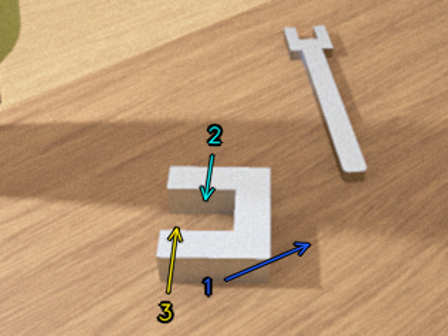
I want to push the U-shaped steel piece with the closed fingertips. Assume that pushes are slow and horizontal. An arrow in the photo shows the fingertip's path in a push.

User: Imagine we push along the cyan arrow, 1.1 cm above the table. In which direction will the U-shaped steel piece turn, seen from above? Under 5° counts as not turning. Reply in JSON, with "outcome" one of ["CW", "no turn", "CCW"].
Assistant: {"outcome": "CCW"}
